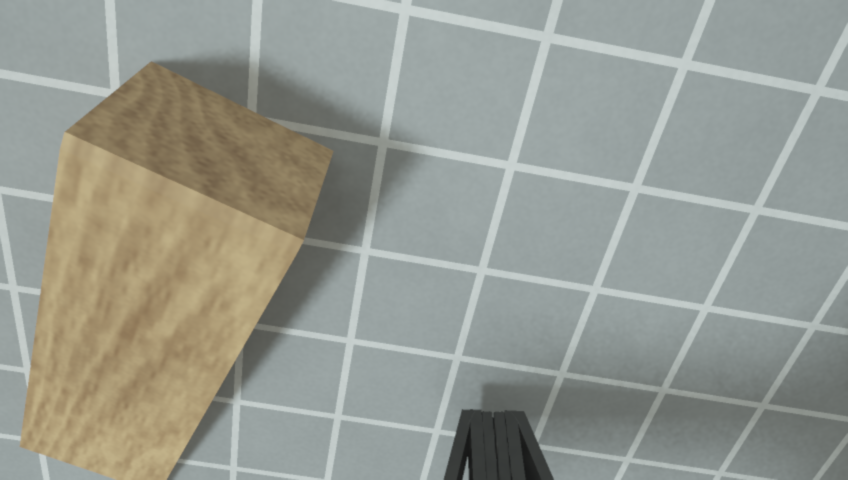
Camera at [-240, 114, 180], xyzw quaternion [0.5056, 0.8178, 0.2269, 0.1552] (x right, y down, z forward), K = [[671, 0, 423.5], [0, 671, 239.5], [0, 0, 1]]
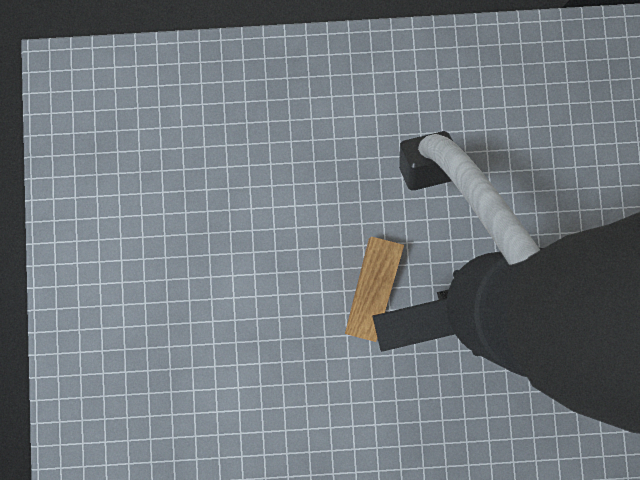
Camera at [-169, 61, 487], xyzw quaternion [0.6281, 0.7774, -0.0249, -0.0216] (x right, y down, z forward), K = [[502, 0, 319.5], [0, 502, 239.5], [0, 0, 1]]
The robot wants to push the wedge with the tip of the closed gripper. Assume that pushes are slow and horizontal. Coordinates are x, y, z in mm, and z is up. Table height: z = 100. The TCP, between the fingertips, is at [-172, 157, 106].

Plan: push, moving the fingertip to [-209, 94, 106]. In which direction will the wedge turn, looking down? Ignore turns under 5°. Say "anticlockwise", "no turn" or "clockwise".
anticlockwise
